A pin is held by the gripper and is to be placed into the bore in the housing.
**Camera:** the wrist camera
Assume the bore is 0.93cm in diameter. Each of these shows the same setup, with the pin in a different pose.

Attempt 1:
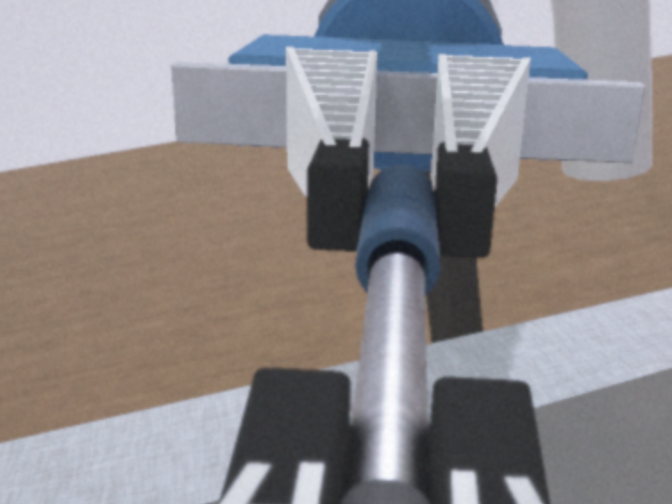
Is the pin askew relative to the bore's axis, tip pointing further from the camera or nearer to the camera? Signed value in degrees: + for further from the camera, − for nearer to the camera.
0
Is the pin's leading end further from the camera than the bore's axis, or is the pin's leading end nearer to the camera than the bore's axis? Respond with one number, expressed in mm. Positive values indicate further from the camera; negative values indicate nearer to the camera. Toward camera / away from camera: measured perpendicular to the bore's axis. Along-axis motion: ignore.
0.0
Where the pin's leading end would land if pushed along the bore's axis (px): [397, 268]

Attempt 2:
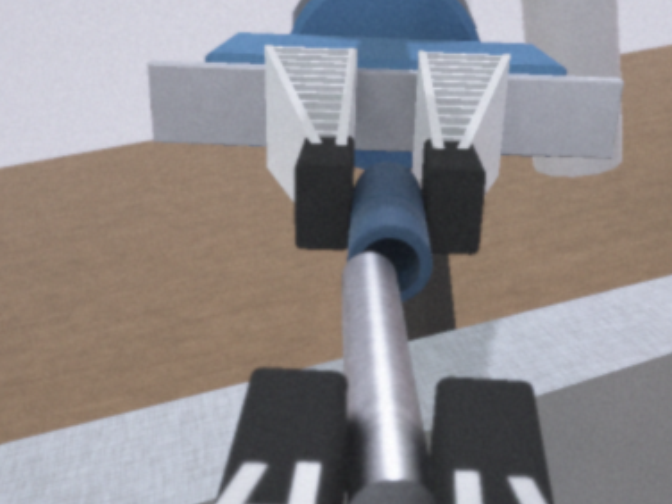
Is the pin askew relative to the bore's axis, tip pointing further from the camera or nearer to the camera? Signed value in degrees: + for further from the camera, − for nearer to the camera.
0
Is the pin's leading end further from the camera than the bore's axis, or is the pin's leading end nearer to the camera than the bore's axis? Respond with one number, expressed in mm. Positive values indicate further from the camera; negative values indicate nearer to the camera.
0.4
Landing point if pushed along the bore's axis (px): [369, 268]

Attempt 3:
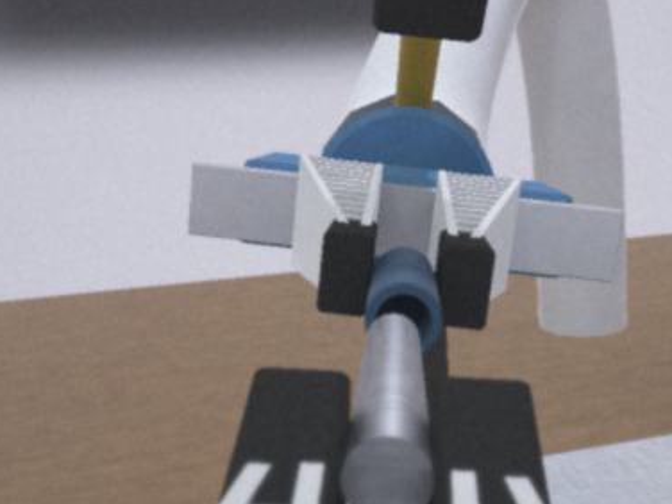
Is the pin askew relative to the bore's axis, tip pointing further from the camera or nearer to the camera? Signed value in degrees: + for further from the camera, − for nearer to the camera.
3
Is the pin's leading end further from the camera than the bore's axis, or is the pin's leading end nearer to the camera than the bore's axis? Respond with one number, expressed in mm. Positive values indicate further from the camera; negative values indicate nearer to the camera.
-0.1
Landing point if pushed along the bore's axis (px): [393, 320]

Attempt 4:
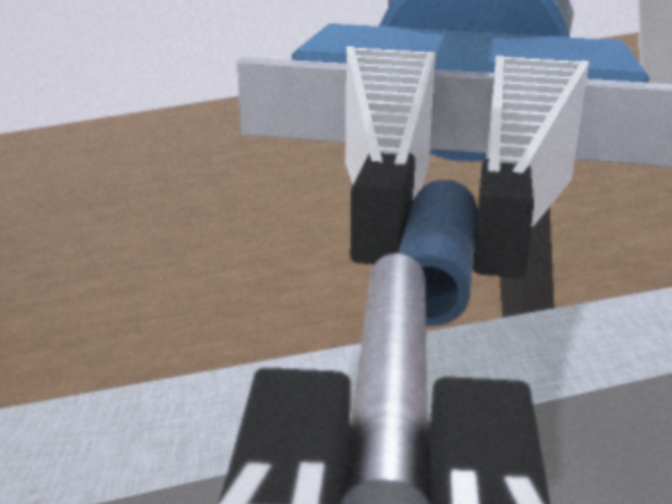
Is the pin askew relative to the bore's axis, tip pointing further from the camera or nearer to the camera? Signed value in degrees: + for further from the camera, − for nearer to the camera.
4
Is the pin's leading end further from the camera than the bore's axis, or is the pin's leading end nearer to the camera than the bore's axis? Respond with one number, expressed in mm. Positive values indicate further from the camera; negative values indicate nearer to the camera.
-5.6
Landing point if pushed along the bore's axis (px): [403, 254]

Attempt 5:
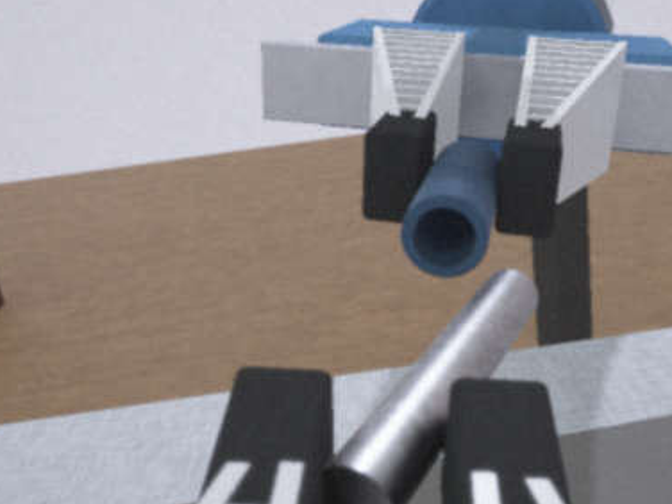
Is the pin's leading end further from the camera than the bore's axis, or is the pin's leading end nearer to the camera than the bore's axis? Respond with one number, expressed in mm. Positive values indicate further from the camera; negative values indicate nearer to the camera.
5.3
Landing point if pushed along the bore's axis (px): [511, 288]

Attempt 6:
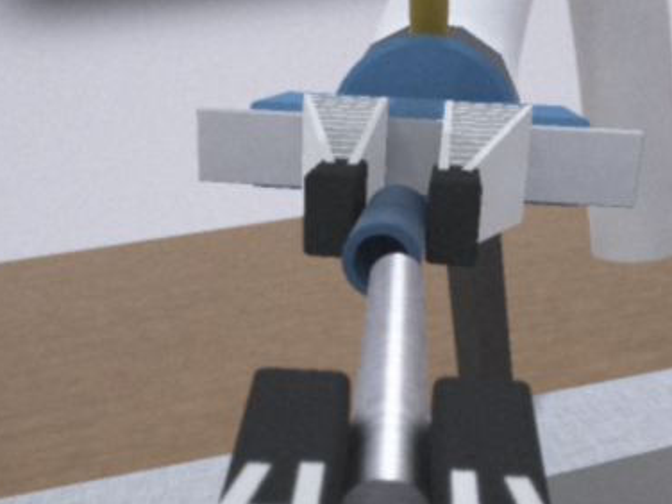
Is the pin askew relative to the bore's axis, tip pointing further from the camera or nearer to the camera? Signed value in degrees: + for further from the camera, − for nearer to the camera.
-6
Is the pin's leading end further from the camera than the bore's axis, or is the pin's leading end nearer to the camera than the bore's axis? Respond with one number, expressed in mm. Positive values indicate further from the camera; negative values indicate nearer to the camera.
-1.4
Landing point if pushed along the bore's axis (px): [401, 259]

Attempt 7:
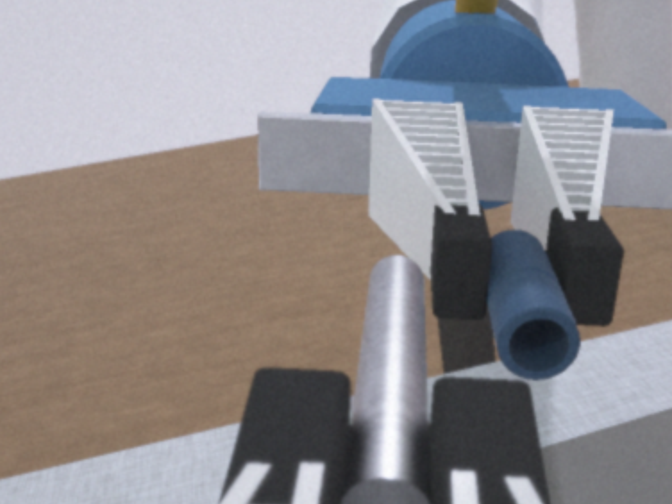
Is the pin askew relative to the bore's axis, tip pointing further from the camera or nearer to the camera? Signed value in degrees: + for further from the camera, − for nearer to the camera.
0
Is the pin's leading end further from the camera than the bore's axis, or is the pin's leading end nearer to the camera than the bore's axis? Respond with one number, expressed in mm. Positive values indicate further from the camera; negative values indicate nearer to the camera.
-15.5
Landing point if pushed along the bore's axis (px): [397, 273]
